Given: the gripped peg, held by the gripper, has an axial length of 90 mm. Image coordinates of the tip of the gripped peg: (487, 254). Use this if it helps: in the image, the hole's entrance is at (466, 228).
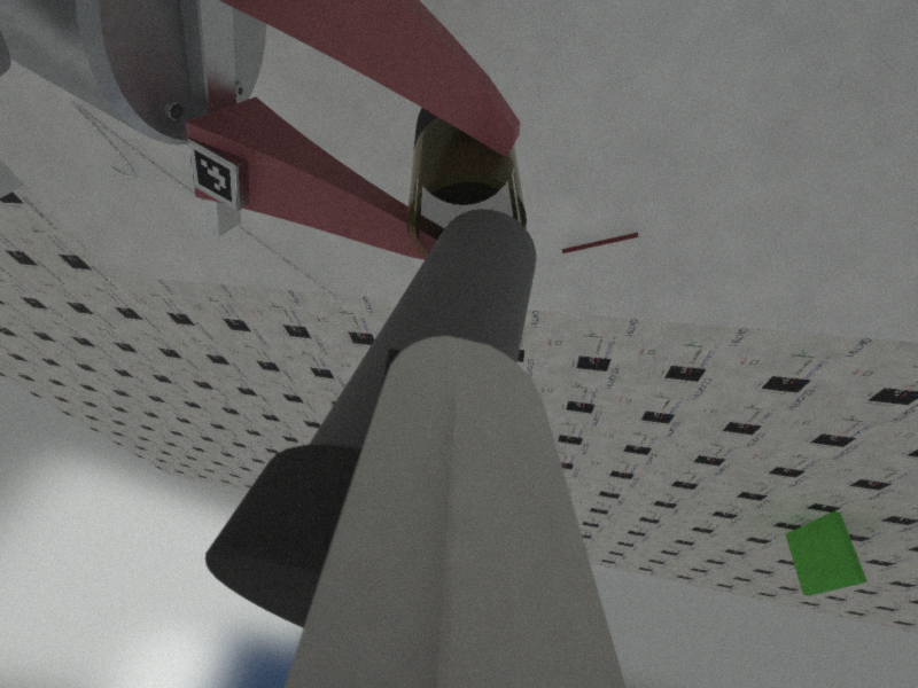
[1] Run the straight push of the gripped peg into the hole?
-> Not yet. Swing the gripped peg's tail end 13.2° to the right and 15.9° away from the viewer, pivoting on its tip. Move the gripped peg 5.4 mm to the left and 4.7 mm toward the viewer. Then slide it straight in.
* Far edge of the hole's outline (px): (469, 266)
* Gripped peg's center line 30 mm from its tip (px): (462, 317)
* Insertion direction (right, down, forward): [0.00, -0.84, 0.55]
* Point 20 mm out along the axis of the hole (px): (468, 280)
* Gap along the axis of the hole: 6.1 mm
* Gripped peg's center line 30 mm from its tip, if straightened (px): (493, 342)
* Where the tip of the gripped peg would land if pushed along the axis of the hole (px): (486, 240)
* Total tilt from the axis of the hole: 20.6°
